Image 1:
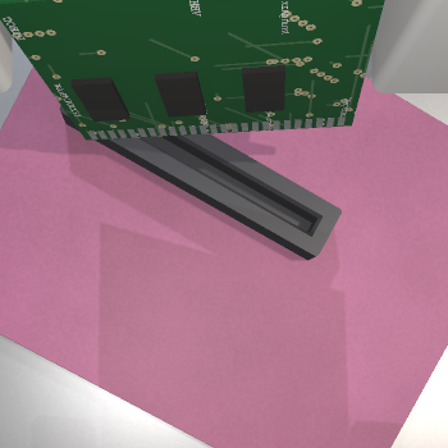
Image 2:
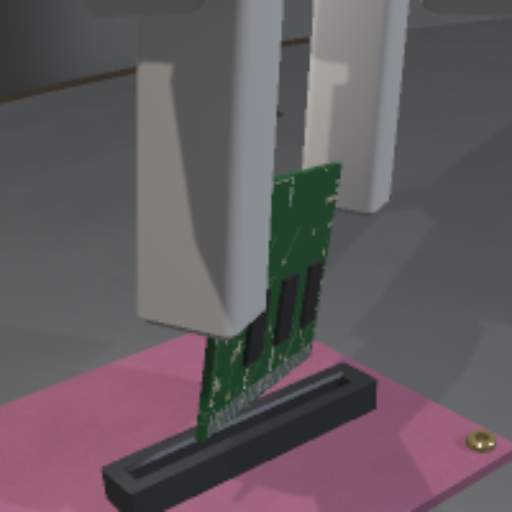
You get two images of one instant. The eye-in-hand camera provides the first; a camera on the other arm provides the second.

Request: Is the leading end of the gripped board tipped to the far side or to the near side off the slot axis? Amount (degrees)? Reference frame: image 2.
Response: 7° to the near side

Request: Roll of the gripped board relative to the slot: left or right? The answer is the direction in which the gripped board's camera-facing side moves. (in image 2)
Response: right

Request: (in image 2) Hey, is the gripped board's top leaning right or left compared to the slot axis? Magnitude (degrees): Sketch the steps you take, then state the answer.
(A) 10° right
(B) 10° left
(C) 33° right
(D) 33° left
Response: Leading end at (259, 393)
30 mm back along its center line: (282, 241)
If it were straight, that would be at (252, 246)
The difference has a component of 29.8 px right
At about 5.6 px/mm, that's 29.8 / 5.6 = 5.3 mm
Its top leans asin(5.3 / 30) = 10° that way, so its leading end points left
Answer: A

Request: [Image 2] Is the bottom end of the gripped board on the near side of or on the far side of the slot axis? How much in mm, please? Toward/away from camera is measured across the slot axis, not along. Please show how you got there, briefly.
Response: Image 2: leading end at (259, 393), slot at (247, 421)
Image 1: leading end at (215, 129), slot at (203, 161)
Let g be the gap along the axis, d the offset away from image 2's camera, and s the offset to the right in image 2
s ≈ 2.7 mm
In image 2 it looks 5.2 mm out along the axis: 0.85 g + 0.53 d = 5.2
In image 1 it looks 6.2 mm out along the axis: 0.28 g - 0.6 d + 0.75 s = 6.2
Solving: g = 8.1 mm, d = -3.2 mm
Answer: 3.2 mm to the near side
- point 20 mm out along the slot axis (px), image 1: (210, 128)
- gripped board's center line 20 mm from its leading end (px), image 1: (203, 75)
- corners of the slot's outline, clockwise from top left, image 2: (127, 469), (342, 373), (353, 379), (137, 477)
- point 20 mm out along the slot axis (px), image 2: (242, 330)
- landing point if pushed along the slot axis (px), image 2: (261, 429)
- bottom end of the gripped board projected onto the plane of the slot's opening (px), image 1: (211, 142)

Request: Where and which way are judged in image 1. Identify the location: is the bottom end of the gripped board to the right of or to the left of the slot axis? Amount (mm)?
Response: 0.8 mm right
